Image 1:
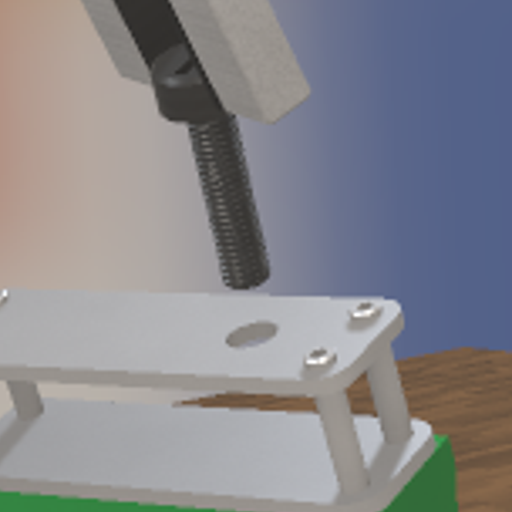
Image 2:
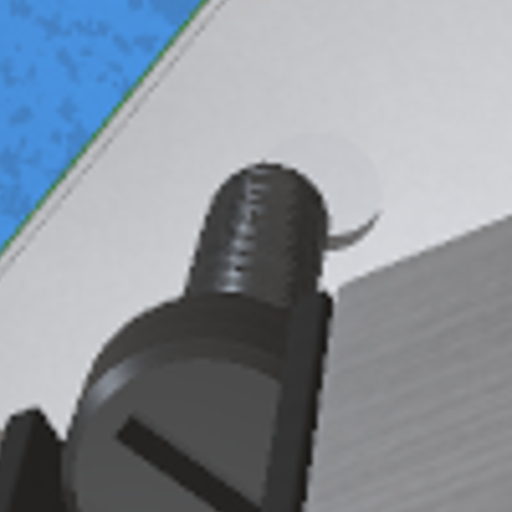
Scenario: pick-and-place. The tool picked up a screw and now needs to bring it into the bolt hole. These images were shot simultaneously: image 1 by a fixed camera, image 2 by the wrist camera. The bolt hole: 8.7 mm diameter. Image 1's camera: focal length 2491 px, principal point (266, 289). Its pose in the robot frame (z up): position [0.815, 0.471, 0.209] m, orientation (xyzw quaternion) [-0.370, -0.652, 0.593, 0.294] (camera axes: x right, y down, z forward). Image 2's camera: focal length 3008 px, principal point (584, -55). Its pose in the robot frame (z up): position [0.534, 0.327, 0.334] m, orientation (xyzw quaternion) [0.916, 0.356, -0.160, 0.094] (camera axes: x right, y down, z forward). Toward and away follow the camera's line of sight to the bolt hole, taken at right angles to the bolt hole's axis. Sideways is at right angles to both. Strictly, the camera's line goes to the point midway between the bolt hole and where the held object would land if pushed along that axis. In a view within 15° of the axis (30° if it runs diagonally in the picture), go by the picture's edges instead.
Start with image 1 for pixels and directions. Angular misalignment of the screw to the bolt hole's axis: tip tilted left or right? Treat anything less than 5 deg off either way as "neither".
neither
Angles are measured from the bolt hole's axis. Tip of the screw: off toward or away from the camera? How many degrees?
Away, 6°
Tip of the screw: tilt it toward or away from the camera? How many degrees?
Toward, 6°
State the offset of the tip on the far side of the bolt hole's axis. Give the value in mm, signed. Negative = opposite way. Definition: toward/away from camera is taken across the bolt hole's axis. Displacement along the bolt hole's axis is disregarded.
1.6
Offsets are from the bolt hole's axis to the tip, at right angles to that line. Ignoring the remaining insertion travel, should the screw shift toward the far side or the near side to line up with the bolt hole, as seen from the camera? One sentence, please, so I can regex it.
It should shift toward the near side.
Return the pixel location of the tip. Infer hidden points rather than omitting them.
(247, 277)
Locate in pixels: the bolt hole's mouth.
(252, 334)
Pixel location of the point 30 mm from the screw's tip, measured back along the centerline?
(209, 113)
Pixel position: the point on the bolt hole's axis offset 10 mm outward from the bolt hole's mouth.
(236, 280)
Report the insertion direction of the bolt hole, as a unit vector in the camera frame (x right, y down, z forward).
[0.25, 0.88, 0.41]
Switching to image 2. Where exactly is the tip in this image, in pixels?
(269, 218)
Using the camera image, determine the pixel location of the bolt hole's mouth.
(319, 192)
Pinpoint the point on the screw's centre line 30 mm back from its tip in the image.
(223, 405)
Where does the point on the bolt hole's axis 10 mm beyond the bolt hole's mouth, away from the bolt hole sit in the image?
(291, 250)
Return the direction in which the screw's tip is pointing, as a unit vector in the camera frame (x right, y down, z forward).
[-0.02, -0.26, 0.97]
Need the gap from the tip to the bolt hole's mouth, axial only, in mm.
9.2 mm
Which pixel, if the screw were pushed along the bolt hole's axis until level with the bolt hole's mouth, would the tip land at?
(295, 166)
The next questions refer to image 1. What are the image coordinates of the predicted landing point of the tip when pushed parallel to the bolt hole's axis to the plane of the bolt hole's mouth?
(261, 327)
